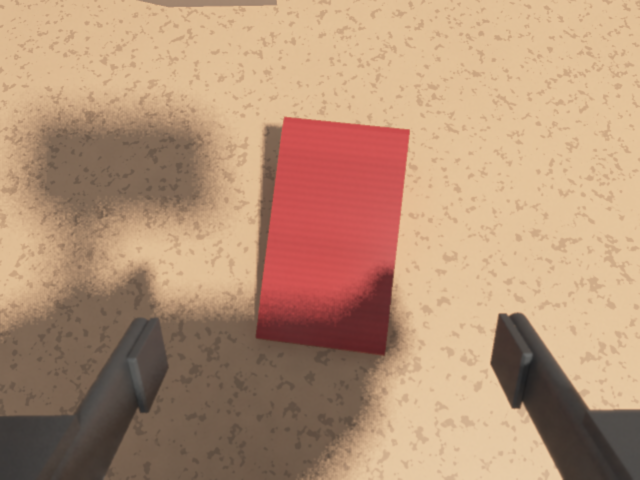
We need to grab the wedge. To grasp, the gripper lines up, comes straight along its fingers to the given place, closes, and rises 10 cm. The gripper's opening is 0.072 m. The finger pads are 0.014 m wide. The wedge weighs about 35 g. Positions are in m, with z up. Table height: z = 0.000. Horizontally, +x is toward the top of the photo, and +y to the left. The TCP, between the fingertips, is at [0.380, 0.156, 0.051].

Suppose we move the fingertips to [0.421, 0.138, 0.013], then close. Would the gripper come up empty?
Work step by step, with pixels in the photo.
Open fingertips: [274, 229] and [496, 225]
Their height above the table: 0.013 m
Way in: a finger hits the wedge at [273, 251].
Answer: Yes
